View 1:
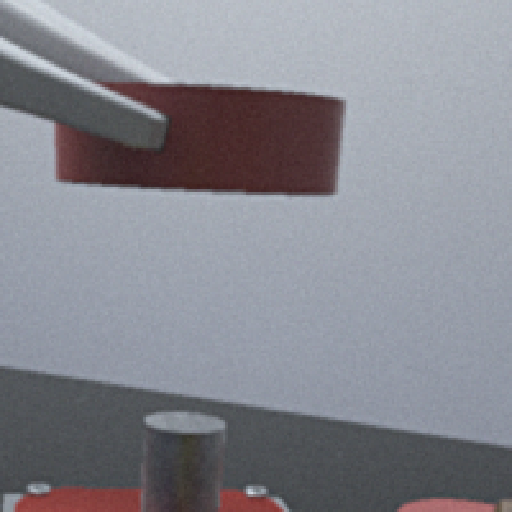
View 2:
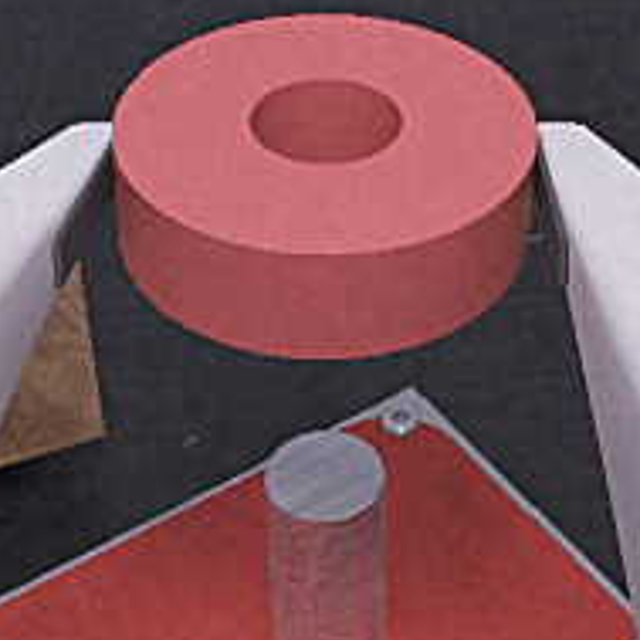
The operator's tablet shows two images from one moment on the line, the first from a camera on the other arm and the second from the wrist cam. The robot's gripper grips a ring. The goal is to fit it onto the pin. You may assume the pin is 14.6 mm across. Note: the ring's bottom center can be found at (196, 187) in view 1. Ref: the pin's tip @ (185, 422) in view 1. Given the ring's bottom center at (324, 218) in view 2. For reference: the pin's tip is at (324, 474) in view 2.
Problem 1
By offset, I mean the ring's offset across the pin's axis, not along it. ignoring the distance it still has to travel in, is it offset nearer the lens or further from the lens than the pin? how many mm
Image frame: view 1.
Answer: nearer the lens, 0.8 mm
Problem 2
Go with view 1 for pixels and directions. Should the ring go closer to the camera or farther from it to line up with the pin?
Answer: Farther
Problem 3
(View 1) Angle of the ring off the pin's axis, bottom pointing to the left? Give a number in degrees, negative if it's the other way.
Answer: -1
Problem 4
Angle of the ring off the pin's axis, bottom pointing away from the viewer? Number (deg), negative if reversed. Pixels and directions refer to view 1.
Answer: +1
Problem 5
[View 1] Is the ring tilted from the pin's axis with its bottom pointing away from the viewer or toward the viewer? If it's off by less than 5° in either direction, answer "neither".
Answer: neither
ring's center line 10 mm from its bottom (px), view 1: (199, 118)
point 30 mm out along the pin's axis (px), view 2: (318, 281)
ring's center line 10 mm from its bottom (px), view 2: (325, 144)
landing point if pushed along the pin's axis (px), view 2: (332, 475)
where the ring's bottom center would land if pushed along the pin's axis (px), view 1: (182, 423)
